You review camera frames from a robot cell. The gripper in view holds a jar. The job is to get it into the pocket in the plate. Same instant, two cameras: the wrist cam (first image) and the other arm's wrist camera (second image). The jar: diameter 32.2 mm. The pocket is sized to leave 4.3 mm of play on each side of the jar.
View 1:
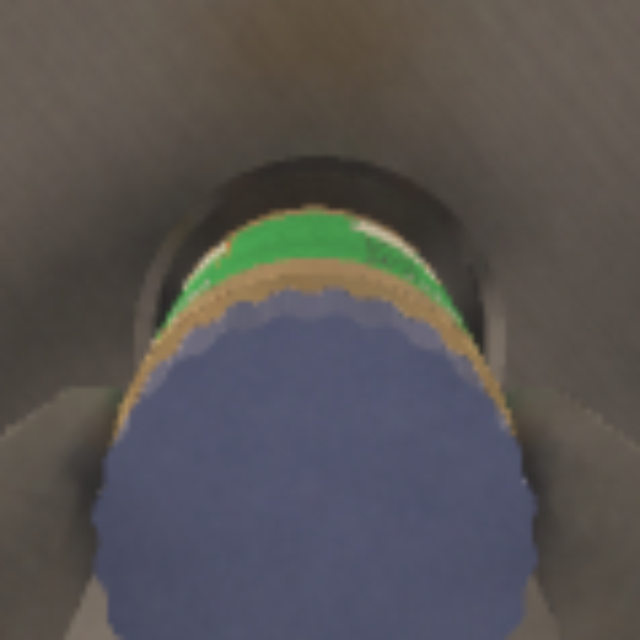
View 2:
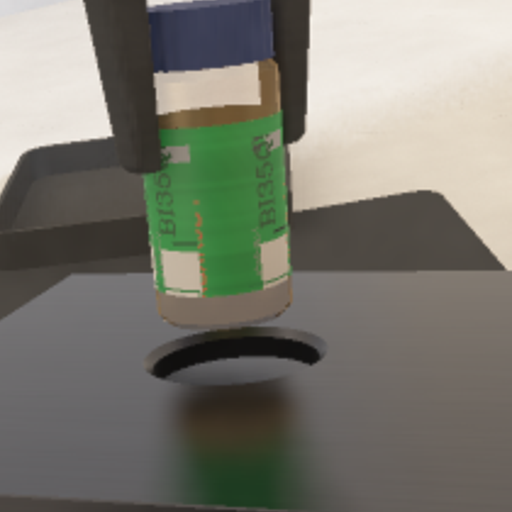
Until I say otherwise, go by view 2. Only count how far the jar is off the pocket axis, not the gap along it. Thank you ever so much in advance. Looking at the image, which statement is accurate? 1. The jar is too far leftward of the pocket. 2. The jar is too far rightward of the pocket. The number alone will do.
1
